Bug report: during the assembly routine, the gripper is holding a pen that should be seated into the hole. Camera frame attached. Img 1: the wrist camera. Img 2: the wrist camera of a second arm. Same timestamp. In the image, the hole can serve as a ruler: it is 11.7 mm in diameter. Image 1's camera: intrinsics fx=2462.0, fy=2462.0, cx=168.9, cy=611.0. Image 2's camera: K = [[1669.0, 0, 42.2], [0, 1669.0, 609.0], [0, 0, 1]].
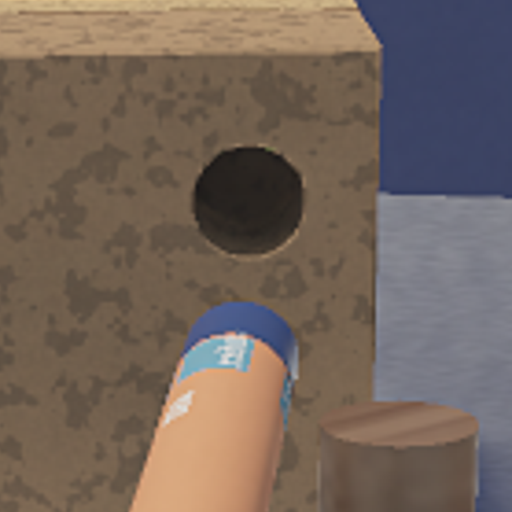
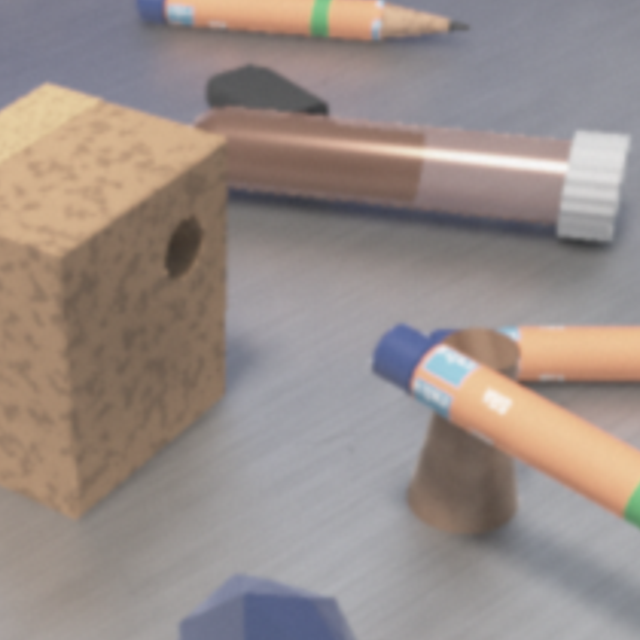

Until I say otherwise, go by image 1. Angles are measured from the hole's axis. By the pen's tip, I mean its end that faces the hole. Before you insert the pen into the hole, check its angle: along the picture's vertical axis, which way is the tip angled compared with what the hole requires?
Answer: Up

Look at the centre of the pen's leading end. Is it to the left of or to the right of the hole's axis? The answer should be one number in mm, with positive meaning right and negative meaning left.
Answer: -2.5

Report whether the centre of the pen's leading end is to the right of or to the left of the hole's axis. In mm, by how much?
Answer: Left, 2.5 mm

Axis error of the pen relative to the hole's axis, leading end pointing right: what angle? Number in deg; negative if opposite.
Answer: 8

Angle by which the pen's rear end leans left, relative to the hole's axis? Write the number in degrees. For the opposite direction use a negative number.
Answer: 8

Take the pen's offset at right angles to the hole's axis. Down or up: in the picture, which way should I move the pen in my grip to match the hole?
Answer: up

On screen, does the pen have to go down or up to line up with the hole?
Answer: Up

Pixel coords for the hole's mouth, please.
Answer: [248, 202]

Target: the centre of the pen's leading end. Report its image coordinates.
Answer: [242, 351]

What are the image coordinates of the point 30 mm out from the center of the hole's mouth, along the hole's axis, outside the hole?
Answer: [263, 268]

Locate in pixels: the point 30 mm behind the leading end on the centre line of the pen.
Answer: [206, 487]

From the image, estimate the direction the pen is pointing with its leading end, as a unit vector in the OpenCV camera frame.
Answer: [0.12, -0.44, 0.89]

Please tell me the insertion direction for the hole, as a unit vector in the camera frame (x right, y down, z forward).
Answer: [-0.02, -0.36, 0.93]

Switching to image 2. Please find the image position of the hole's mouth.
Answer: [185, 248]

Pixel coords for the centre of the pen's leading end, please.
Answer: [386, 348]

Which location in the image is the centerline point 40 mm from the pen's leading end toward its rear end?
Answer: [587, 461]

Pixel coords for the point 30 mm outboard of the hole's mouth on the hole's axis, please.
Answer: [327, 296]

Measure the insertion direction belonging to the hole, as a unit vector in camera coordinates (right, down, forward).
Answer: [-0.77, -0.38, 0.51]

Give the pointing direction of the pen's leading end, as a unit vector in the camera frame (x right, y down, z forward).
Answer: [-0.68, -0.52, 0.51]

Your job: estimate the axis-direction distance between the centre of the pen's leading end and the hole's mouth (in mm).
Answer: 43.5 mm

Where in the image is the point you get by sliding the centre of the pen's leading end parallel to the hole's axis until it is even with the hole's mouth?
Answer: [177, 275]

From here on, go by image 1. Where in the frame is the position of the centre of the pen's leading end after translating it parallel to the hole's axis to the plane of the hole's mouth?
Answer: [224, 242]
